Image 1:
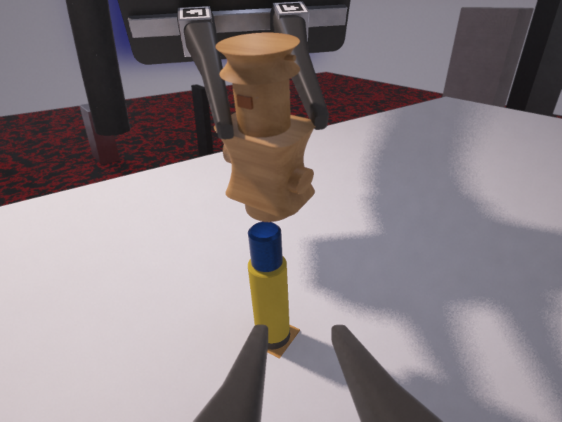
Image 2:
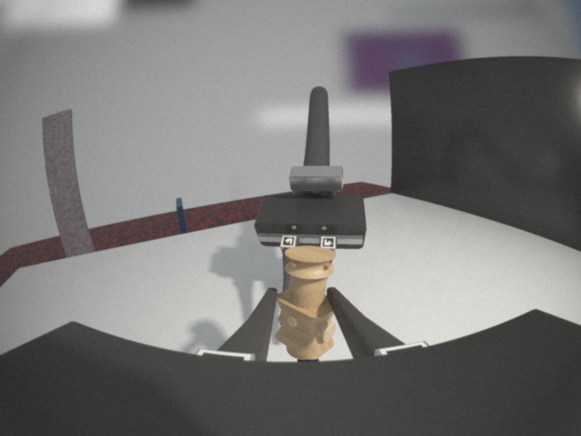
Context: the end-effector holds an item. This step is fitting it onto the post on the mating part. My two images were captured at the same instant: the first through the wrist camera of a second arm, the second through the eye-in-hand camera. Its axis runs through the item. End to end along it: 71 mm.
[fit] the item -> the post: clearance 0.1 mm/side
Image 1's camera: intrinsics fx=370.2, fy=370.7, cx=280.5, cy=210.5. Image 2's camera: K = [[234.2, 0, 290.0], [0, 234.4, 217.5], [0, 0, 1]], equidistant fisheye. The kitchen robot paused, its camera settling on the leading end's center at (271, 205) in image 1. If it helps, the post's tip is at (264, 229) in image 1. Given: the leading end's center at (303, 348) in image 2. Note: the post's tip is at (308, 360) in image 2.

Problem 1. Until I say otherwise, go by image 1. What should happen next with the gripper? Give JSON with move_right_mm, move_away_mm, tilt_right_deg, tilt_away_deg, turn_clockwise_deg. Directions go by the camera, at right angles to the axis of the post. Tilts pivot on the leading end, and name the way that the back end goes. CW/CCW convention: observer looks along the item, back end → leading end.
{"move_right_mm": -4.0, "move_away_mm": -0.3, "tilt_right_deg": 1, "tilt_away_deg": 4, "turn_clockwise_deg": 0}
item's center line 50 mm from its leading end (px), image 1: (262, 102)
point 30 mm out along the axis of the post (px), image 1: (259, 174)
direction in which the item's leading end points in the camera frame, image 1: [0.05, 0.79, 0.62]
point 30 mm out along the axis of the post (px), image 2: (310, 331)
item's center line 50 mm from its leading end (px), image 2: (308, 286)
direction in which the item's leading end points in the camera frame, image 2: [-0.03, 0.98, 0.17]
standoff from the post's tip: 12.9 mm
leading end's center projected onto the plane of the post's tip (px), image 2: (302, 360)
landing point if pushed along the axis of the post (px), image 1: (272, 228)
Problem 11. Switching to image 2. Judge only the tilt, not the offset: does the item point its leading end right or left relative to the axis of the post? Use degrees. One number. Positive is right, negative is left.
-0.8
